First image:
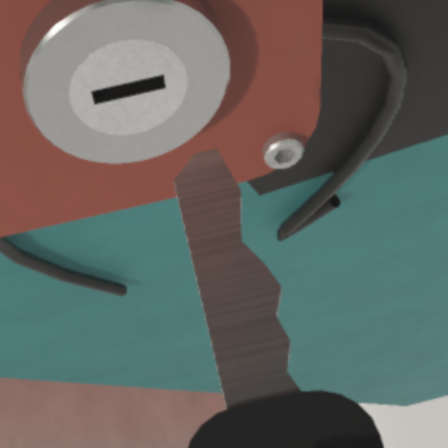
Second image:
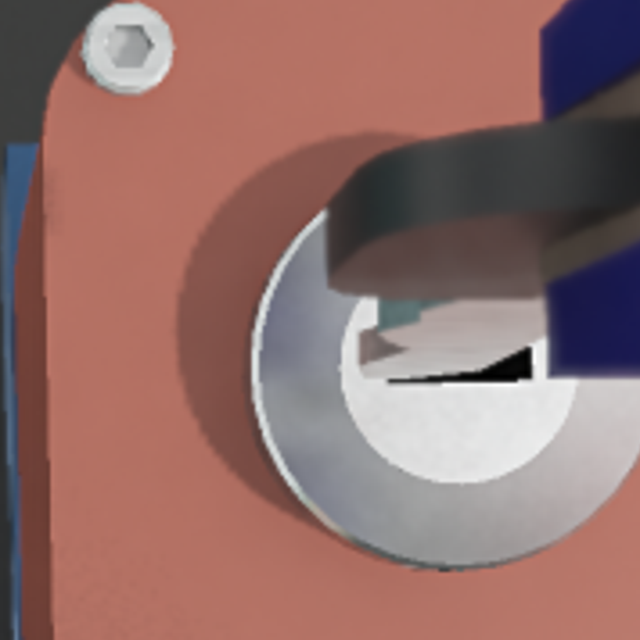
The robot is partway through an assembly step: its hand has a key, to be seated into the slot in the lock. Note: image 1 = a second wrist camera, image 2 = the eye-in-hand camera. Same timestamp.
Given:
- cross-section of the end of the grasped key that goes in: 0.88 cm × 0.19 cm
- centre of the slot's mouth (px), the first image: (128, 89)
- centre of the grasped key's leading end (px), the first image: (206, 156)
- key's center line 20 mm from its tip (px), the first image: (242, 299)
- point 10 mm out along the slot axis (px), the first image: (142, 151)
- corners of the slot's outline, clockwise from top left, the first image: (90, 90), (163, 74), (165, 88), (94, 104)
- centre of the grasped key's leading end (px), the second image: (387, 362)
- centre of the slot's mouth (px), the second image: (459, 365)
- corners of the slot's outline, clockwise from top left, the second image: (385, 349), (532, 345), (533, 381), (386, 384)
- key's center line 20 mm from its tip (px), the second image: (470, 310)
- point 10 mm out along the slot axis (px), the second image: (499, 350)
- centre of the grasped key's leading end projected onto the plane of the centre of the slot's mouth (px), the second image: (343, 381)
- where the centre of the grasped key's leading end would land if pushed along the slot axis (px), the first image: (184, 71)

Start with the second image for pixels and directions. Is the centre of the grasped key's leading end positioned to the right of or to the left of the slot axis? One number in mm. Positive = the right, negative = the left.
-7

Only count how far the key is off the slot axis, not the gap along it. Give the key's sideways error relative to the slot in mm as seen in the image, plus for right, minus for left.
-7 mm

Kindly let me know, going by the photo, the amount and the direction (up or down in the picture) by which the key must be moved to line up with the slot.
Up, 1 mm

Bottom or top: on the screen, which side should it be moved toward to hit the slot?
top

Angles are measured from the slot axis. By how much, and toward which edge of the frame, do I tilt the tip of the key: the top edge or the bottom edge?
2° toward the top edge

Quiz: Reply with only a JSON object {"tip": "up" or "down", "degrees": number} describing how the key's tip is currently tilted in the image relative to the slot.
{"tip": "down", "degrees": 2}

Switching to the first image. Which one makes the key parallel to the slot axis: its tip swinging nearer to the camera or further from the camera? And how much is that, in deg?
2° further

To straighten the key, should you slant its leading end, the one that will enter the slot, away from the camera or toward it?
away
